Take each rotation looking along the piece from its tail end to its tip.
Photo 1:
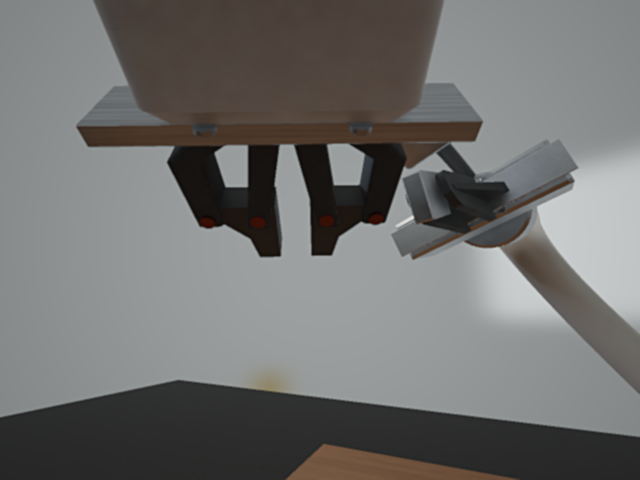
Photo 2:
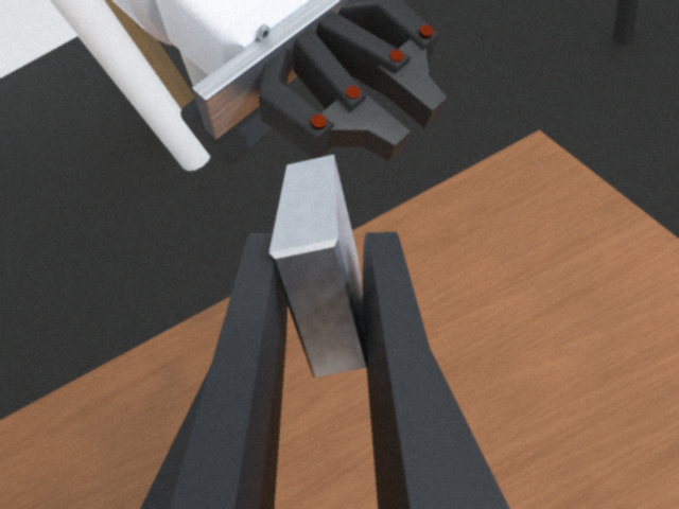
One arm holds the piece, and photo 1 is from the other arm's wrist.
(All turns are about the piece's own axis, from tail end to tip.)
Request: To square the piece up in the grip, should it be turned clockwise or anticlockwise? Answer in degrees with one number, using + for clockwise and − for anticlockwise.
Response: +13
